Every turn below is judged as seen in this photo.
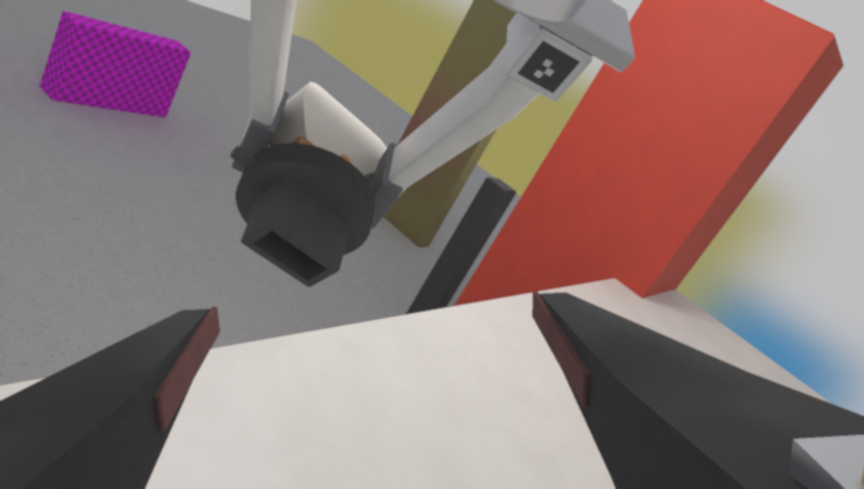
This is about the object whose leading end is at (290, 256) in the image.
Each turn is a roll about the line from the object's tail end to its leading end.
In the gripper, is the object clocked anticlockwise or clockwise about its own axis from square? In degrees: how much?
Clockwise, 19 degrees
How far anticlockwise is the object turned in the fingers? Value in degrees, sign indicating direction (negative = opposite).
-19
